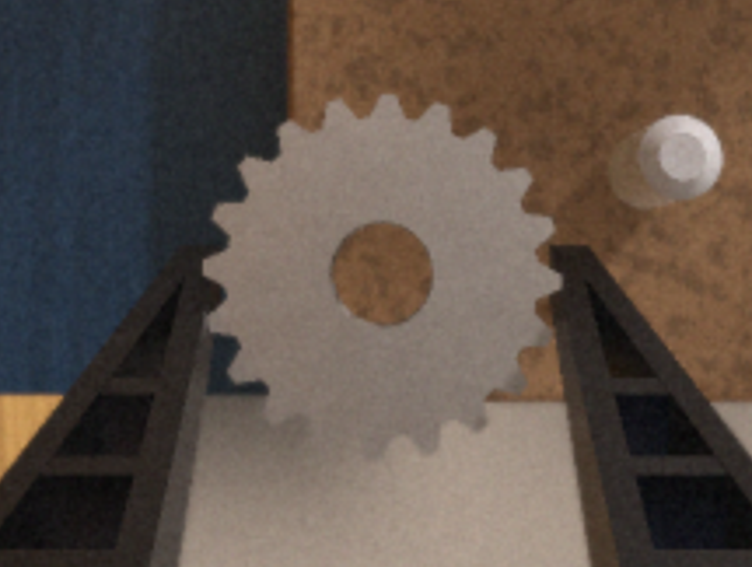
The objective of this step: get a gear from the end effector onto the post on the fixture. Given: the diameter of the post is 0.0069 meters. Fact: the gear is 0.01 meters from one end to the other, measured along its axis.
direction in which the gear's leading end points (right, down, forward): [0.01, 0.22, 0.98]
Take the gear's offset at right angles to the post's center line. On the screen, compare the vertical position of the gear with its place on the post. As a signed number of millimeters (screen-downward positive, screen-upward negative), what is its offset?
+9.4 mm
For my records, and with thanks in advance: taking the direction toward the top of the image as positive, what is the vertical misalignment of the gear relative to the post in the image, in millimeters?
-9.4 mm
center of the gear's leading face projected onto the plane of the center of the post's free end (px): (382, 273)
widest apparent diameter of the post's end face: 48 px
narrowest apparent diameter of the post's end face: 46 px
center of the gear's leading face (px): (382, 273)
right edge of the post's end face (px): (706, 156)
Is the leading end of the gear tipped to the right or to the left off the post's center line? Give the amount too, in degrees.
1° right
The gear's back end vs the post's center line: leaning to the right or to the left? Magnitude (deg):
1° left
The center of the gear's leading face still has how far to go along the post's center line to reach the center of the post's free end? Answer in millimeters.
Hard to tell when looking along the axis: about 0 to 13 mm. A side view would settle it.
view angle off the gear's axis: 1°
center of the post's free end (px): (682, 156)
